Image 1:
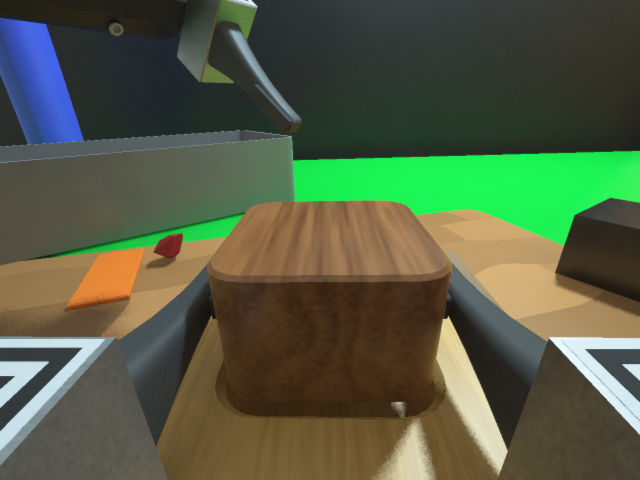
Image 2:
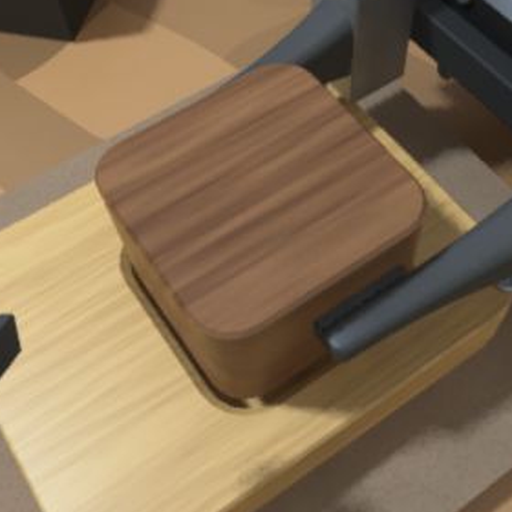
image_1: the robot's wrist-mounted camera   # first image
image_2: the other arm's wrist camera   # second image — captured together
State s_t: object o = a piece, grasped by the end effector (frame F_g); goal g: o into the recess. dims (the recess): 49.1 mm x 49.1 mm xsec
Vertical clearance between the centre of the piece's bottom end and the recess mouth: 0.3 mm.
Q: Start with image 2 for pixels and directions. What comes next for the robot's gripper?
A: It's lined up and straight, so guide it straight in.
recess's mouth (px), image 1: [329, 332]
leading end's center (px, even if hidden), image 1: [329, 331]
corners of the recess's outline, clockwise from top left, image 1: [258, 285], [399, 285], [448, 411], [212, 409]
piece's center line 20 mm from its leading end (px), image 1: [328, 268]
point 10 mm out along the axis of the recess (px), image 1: [329, 302]
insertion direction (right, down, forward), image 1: [0.02, 0.91, 0.42]
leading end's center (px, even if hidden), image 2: [267, 269]
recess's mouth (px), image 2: [267, 269]
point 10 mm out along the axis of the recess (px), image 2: [264, 245]
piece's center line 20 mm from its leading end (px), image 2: [261, 217]
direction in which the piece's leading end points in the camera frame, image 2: [0.02, 0.46, 0.89]
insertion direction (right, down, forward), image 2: [0.02, 0.46, 0.89]
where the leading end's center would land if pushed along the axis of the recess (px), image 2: [267, 269]
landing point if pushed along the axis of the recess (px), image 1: [329, 332]
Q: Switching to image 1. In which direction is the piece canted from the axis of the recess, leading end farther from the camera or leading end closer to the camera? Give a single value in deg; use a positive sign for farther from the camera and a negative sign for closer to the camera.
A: 0
